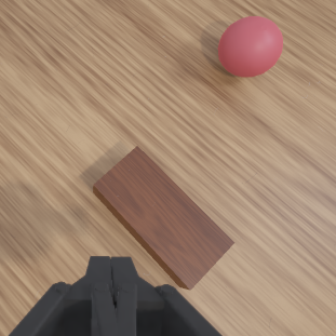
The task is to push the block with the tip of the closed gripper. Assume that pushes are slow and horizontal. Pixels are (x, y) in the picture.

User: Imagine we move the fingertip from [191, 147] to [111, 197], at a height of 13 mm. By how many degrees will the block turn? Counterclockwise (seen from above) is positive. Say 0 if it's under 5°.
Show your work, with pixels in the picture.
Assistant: In the picture, it goes mostly left.
The center of mass is at [158, 215].
The push's line passes above the center of mass.
Pushing left, above the center of mass, turns it counterclockwise.
Answer: 49
